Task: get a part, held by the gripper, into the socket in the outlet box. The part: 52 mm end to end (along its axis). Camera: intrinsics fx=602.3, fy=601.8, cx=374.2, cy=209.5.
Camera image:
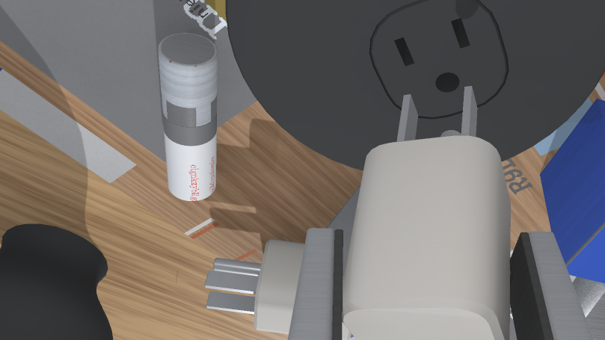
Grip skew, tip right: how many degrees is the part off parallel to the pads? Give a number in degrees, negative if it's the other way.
+9
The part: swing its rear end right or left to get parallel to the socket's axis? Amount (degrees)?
Right, 6 degrees
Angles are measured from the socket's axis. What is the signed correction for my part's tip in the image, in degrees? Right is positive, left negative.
-6°
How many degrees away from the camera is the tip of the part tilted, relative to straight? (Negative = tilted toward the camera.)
-7°
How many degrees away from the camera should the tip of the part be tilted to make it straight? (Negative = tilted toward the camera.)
7°
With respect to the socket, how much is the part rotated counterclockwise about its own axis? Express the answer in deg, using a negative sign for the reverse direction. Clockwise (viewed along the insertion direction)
-5
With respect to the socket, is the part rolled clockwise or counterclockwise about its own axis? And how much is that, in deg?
Clockwise, 5 degrees
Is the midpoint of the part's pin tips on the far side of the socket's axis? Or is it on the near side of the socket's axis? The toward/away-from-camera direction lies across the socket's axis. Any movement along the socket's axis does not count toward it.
Far side
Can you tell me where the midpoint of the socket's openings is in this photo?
[439, 61]
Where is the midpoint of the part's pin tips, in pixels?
[445, 117]
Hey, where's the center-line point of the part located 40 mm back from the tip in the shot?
[430, 281]
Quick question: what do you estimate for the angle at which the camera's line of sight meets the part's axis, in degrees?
46 degrees
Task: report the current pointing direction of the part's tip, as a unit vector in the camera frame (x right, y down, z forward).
[0.13, -0.81, 0.57]
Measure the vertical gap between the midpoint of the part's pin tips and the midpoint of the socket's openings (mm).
12 mm
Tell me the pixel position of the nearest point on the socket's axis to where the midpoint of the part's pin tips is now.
[441, 95]
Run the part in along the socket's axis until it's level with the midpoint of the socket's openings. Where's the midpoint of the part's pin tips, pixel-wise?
[444, 83]
